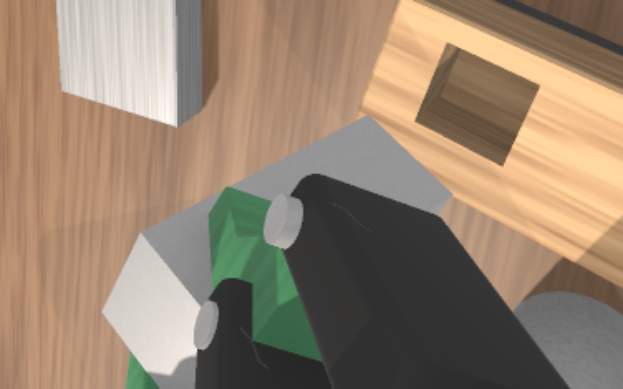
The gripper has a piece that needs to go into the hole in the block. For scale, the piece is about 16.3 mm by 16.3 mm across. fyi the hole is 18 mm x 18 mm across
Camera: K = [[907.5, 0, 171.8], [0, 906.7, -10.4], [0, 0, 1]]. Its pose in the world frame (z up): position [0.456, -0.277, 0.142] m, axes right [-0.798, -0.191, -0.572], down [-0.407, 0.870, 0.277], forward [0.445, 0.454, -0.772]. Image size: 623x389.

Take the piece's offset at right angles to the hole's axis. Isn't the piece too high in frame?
Yes
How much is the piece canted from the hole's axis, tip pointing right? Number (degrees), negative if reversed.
+11.9
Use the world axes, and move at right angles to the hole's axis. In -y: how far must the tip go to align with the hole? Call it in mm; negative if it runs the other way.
-0.8
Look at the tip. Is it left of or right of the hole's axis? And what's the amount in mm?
left, 0.8 mm
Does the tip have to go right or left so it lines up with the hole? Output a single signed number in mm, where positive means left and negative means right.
-0.8
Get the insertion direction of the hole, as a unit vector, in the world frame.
[0.00, 0.07, -1.00]
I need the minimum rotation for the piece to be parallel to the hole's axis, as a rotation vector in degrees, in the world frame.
[5, -11, -1]
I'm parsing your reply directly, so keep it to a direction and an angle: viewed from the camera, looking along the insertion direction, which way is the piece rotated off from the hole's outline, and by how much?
clockwise 12.0°
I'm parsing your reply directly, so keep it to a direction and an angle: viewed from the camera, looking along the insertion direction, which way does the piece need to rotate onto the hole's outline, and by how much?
counterclockwise 12.0°
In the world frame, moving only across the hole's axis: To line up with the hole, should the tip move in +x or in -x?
-x
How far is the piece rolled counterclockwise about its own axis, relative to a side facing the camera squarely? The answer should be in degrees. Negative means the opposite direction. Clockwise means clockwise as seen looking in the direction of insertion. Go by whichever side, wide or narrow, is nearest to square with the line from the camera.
+16.4
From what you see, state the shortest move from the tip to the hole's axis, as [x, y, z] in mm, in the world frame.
[-1.1, 0.8, 0.1]
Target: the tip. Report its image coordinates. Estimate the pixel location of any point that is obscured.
[384, 189]
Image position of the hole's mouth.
[474, 104]
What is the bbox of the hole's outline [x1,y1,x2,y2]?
[414, 41, 540, 166]
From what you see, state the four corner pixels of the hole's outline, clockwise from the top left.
[446, 41], [540, 85], [502, 166], [414, 121]
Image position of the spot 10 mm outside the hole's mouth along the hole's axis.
[458, 121]
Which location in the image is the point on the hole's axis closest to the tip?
[388, 197]
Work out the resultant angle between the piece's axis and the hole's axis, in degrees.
12.1 degrees
